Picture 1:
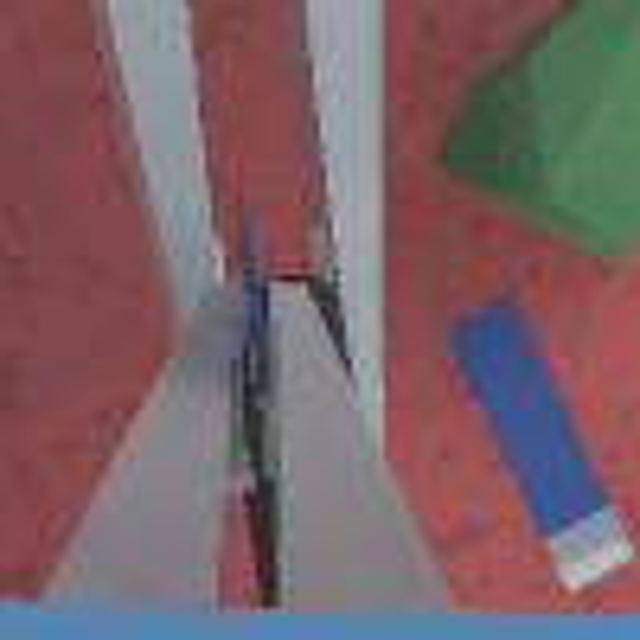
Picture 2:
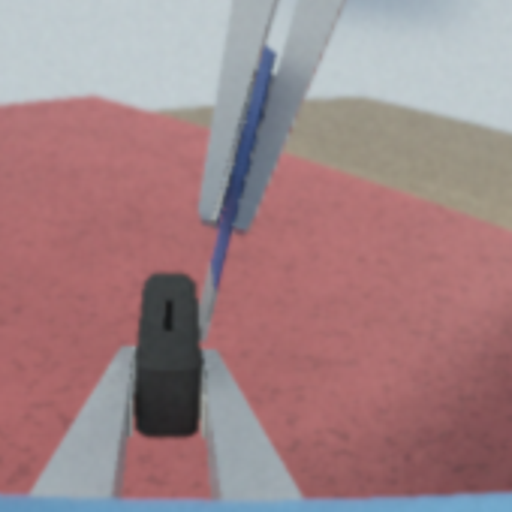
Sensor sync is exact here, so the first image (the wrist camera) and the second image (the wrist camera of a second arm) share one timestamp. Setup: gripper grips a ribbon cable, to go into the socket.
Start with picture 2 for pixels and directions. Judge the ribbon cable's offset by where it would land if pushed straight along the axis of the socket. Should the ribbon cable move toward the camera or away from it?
away
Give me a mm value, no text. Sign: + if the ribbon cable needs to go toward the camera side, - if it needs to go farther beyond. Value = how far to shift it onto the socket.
-11.9
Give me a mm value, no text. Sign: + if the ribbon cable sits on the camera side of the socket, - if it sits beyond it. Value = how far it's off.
11.9
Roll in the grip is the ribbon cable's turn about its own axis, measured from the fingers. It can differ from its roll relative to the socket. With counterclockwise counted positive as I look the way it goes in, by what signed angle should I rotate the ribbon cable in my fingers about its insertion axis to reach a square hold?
-11°
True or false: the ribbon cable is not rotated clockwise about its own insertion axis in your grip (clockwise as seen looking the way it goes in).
True
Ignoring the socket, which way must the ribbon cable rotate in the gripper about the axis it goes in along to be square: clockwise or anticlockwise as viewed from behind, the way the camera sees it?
clockwise
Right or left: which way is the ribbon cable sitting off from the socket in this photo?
right
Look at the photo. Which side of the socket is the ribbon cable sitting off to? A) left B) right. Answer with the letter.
B
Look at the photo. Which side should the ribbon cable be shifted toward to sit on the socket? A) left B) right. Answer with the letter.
A
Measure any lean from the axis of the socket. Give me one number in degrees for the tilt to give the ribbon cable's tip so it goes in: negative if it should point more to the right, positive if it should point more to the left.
-10°
